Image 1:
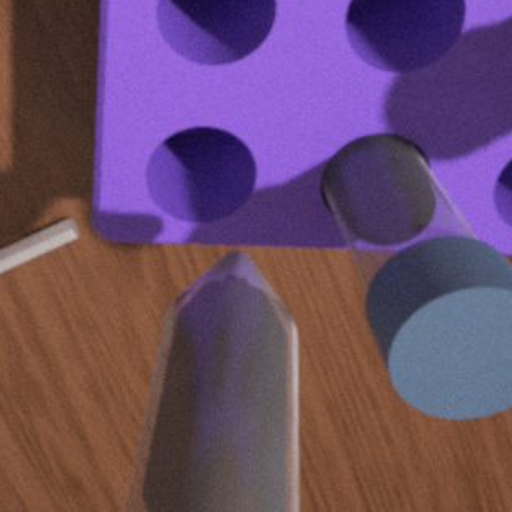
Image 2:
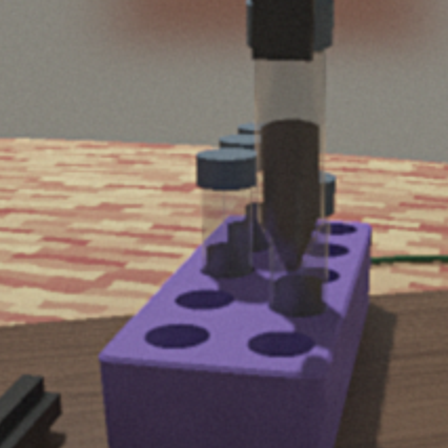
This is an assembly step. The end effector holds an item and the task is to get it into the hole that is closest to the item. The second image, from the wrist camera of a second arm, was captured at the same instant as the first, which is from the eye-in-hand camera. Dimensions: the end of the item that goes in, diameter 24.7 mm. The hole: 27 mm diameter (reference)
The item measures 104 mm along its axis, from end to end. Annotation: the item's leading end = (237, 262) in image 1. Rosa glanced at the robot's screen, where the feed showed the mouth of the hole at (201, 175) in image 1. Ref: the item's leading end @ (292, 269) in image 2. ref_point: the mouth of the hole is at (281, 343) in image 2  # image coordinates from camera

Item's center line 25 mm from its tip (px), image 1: (228, 346)
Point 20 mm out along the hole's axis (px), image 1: (210, 223)
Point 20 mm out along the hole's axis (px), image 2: (281, 295)
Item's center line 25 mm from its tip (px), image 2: (291, 211)
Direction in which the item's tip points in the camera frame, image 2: [-0.04, 0.84, 0.54]
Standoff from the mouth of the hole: 29 mm
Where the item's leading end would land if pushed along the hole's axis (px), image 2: (291, 339)
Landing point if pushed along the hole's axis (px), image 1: (220, 187)

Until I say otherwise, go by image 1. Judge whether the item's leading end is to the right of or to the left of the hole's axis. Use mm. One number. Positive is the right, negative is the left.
4

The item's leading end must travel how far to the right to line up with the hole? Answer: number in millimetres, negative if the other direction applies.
-4

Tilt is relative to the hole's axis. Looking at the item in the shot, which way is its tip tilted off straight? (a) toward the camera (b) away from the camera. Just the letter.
b

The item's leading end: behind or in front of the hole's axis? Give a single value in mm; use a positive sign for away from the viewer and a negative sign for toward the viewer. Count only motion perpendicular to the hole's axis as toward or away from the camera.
4

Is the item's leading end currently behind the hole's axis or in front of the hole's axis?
Behind

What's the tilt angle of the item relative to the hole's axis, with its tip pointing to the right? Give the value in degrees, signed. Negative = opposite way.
11

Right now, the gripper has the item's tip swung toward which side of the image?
Right

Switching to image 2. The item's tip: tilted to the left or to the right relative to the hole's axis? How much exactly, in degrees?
2° right

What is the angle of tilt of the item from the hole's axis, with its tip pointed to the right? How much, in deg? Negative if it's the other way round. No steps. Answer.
2
